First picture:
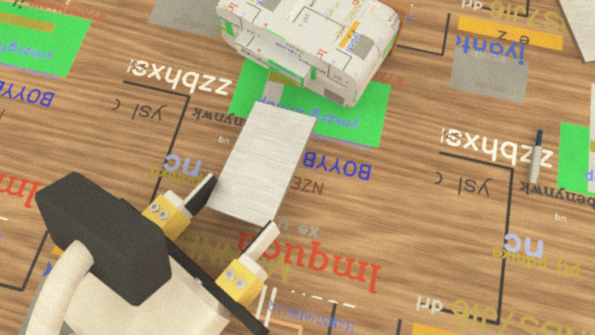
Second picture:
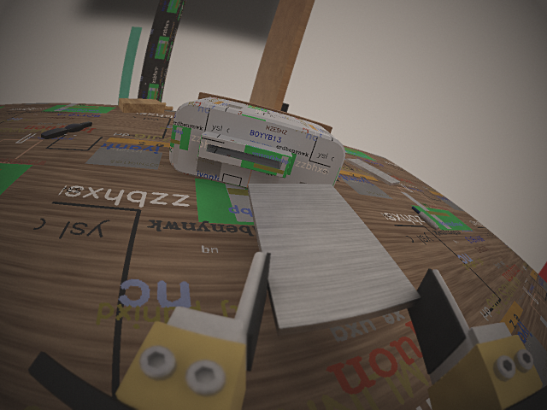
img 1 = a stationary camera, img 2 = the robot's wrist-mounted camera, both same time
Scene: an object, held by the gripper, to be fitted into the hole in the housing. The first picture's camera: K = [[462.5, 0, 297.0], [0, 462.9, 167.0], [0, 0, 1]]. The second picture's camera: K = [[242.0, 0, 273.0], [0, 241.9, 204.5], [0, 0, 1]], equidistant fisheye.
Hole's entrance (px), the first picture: [269, 64]
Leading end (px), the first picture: [286, 110]
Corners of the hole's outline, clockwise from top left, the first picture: [241, 48], [297, 78], [297, 81], [242, 51]
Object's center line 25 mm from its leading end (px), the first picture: [271, 142]
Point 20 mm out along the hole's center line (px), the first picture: [253, 86]
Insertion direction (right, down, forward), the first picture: [0.52, -0.81, 0.29]
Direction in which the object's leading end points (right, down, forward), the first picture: [0.37, -0.87, 0.31]
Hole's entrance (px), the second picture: [244, 156]
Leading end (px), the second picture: [291, 187]
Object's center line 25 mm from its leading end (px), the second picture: [304, 212]
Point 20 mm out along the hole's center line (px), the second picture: [240, 167]
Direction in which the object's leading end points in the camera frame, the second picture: [-0.18, -0.50, 0.85]
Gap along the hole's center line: 22.3 mm
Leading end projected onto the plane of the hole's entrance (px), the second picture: [287, 172]
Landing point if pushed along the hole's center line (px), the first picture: [303, 85]

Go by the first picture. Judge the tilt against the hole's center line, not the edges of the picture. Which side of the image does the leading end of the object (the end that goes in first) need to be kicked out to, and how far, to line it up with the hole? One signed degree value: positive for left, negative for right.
-9°

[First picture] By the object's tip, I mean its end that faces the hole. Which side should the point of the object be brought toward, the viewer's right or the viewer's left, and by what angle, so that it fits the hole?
The viewer's right, 9°

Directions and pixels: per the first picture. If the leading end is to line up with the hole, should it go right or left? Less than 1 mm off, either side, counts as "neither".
Left

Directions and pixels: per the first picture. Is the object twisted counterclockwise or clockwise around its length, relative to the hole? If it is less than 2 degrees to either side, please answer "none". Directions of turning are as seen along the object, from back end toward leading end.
Counterclockwise
